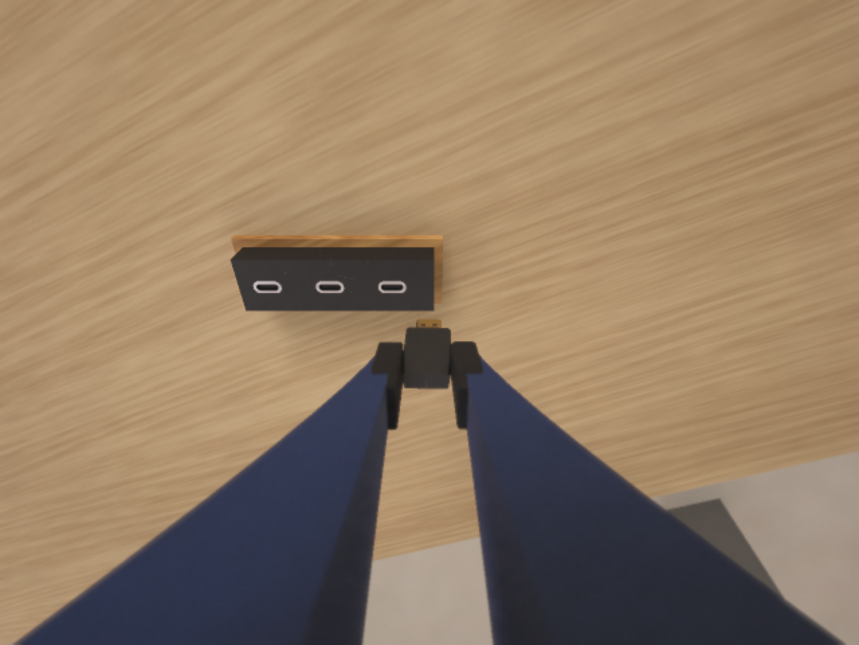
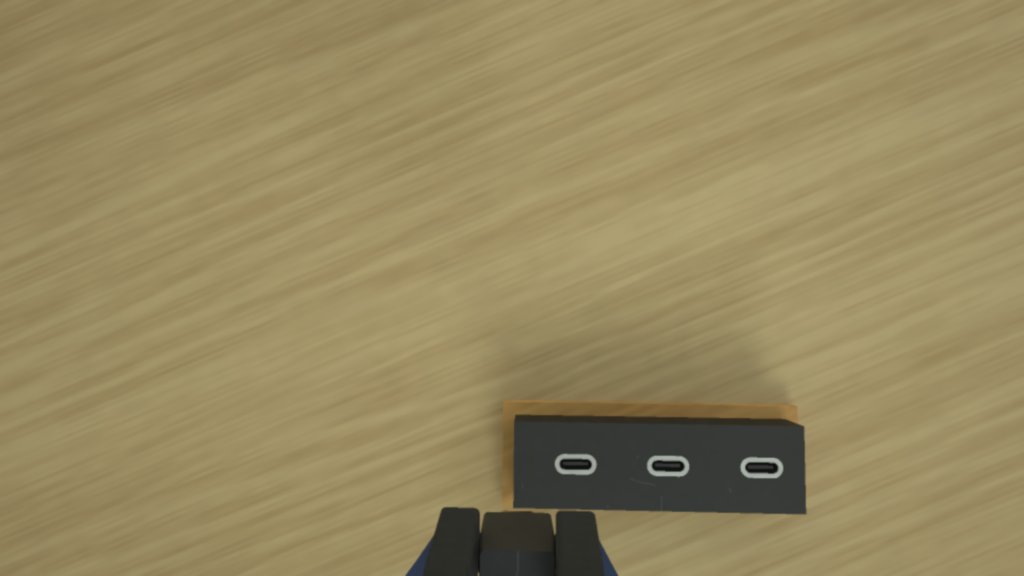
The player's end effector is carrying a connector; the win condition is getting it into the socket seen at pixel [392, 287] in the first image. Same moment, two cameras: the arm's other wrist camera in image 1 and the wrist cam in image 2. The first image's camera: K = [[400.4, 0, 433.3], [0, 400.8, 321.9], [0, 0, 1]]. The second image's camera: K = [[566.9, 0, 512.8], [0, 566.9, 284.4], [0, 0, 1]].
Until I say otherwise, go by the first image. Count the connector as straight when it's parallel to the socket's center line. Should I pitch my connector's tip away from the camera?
Yes.
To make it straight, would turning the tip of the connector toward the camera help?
No
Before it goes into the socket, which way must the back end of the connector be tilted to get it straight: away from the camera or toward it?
The back end must be tilted 2° toward the camera.
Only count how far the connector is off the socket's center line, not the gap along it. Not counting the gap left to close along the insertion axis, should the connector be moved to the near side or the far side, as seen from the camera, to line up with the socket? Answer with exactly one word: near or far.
far
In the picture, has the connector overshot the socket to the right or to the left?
It has overshot to the right.
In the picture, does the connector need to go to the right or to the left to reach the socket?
It needs to go to the left.
